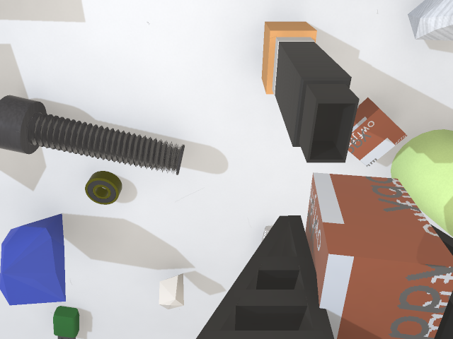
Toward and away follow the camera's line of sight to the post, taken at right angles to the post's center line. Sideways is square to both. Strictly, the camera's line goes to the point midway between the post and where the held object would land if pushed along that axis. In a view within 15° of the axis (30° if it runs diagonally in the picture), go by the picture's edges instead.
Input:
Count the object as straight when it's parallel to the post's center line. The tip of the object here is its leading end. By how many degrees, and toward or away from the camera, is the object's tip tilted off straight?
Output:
11 degrees, away from the camera.
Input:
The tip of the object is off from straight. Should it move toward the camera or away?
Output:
toward
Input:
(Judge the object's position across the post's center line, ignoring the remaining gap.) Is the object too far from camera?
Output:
Yes
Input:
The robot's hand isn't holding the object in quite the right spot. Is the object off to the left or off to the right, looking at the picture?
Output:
It's off to the left.
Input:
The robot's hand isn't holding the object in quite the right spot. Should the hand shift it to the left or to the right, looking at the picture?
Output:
It should shift it to the right.
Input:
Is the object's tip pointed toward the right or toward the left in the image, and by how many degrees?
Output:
Toward the right, 3°
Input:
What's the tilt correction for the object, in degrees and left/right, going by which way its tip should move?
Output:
3° left
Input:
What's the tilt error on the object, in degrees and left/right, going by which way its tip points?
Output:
3° right
